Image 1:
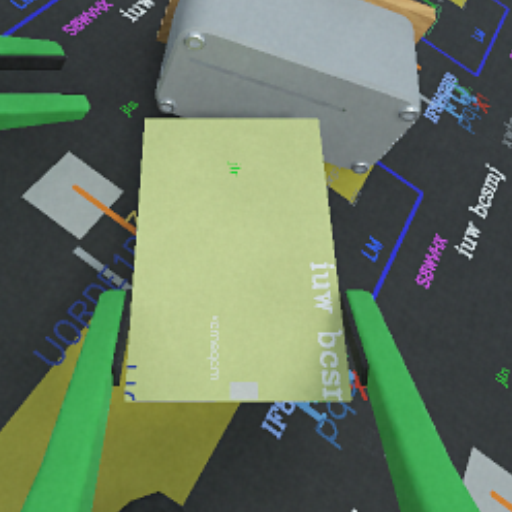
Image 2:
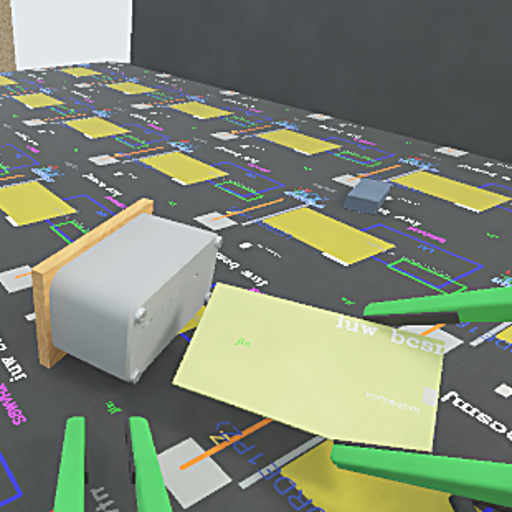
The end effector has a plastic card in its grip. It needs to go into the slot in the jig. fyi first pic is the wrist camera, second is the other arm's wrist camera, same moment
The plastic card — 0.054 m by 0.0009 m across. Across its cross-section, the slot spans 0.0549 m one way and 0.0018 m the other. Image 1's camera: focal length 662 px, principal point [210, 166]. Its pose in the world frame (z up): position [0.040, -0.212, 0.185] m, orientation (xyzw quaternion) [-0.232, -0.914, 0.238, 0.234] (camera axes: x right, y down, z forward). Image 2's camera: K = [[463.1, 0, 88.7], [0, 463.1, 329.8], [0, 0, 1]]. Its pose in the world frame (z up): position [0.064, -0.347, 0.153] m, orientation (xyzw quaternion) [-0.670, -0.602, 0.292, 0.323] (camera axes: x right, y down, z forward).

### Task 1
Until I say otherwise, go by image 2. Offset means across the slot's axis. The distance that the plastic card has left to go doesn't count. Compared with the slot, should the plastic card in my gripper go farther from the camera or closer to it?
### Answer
It should go farther from the camera.

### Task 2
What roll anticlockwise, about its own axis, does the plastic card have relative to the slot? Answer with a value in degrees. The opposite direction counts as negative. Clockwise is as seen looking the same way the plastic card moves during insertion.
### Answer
+18

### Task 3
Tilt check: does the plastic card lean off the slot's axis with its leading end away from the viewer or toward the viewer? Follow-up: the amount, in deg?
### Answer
6° toward

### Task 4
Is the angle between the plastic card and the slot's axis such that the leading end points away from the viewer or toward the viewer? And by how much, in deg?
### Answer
6° toward

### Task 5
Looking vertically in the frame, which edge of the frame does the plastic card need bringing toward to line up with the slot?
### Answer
The top edge

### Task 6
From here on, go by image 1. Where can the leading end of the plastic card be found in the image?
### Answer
[231, 119]

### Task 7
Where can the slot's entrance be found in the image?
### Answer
[269, 85]

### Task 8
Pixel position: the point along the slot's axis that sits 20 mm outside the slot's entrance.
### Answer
[264, 132]

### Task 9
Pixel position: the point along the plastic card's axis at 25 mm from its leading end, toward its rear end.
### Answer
[233, 186]

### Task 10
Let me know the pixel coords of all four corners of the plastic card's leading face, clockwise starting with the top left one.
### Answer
[149, 118], [313, 118], [313, 120], [149, 120]

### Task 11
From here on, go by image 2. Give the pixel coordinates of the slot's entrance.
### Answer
[170, 300]

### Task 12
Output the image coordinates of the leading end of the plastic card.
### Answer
[196, 329]

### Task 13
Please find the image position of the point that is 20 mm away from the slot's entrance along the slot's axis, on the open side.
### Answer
[212, 316]

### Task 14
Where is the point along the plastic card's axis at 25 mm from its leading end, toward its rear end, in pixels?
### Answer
[257, 348]

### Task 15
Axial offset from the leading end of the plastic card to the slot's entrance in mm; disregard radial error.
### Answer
18 mm

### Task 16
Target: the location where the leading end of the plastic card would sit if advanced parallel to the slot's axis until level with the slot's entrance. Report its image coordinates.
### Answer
[158, 315]

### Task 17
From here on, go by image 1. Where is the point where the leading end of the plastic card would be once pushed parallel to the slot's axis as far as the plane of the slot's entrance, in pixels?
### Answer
[237, 79]

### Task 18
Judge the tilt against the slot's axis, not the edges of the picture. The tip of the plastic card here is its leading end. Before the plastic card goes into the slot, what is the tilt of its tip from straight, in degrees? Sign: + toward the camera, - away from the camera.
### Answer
+2°

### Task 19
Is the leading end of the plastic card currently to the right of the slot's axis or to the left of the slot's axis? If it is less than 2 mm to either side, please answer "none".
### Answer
left

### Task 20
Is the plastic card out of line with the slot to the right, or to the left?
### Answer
left

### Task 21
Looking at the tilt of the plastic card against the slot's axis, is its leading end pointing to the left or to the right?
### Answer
left

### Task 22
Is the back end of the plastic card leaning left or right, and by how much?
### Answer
Right, 7°
